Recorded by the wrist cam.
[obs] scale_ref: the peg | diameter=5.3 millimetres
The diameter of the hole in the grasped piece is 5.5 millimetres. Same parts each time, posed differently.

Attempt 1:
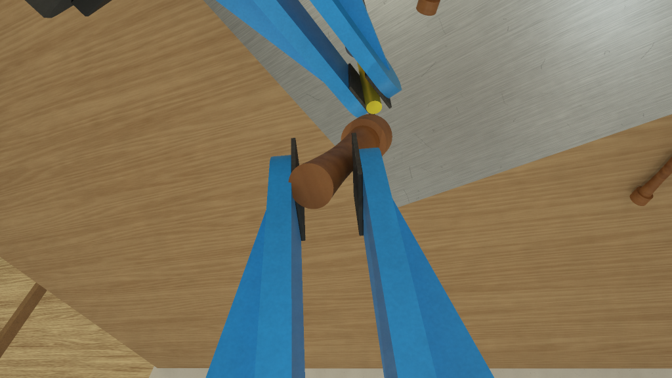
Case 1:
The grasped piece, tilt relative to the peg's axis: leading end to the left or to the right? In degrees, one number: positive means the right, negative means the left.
14

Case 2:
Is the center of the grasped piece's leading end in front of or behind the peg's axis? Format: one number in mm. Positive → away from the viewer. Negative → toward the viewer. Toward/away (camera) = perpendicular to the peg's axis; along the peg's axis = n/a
2

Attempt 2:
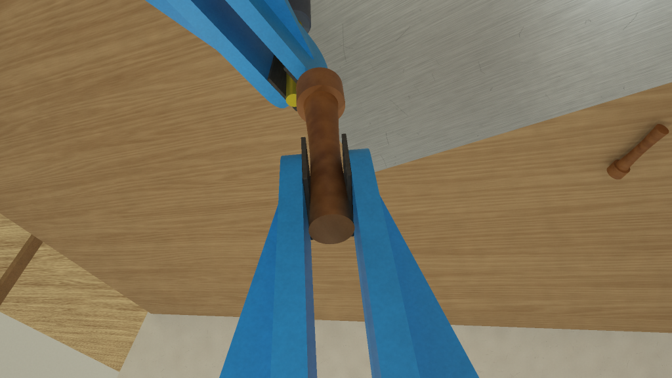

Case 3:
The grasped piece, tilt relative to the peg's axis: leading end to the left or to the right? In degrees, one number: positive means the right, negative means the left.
-1

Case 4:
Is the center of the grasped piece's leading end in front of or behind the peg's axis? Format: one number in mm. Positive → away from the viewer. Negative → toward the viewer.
-7

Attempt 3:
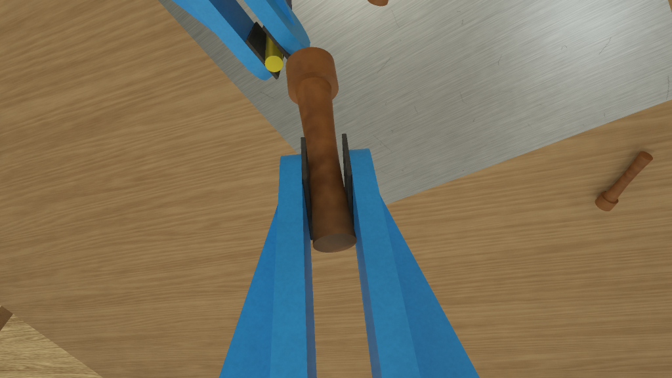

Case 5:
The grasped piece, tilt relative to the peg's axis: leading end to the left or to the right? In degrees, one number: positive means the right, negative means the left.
-3

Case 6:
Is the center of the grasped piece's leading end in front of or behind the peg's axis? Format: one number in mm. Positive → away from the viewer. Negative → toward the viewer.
-1

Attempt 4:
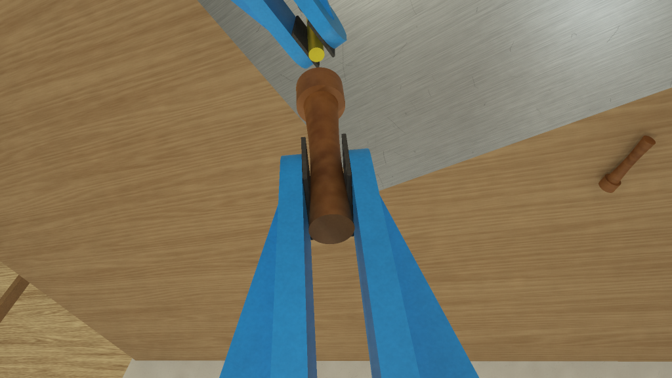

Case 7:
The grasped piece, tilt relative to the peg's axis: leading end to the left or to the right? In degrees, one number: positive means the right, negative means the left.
0

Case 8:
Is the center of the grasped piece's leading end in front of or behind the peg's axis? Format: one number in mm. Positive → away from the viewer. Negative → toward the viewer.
0

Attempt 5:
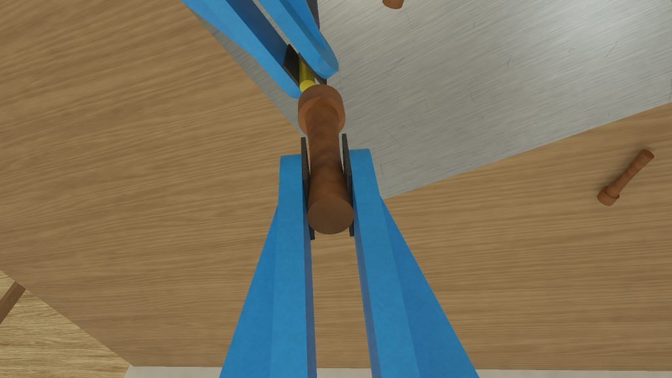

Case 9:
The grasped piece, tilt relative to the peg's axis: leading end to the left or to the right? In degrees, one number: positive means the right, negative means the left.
0

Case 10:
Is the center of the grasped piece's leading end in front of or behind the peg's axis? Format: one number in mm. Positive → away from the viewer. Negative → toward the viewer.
0

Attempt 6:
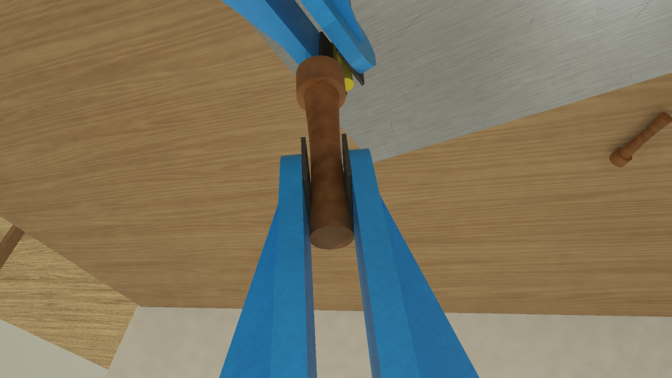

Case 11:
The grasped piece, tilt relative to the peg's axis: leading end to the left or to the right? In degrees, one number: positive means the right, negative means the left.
1

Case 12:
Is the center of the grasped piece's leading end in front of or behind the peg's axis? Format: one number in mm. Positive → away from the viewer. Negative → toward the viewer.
-7

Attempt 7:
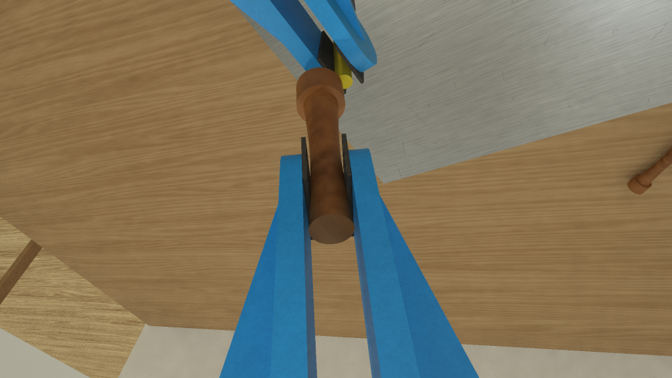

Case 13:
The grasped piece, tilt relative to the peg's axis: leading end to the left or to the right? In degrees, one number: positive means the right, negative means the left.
-2

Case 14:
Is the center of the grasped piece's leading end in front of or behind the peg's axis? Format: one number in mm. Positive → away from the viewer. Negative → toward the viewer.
1

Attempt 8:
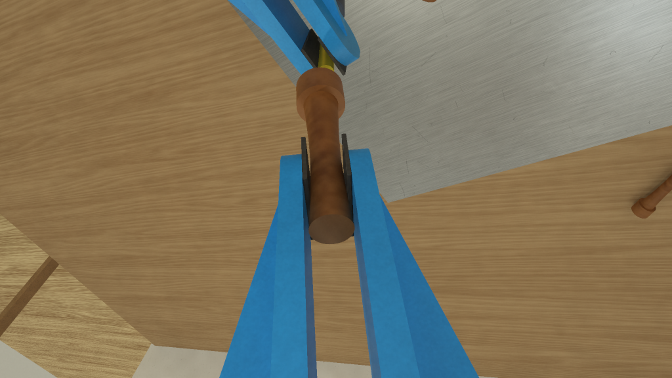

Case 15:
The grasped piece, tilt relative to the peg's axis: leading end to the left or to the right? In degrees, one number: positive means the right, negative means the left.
-5

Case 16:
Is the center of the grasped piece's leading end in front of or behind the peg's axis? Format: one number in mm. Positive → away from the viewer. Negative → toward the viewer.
-1
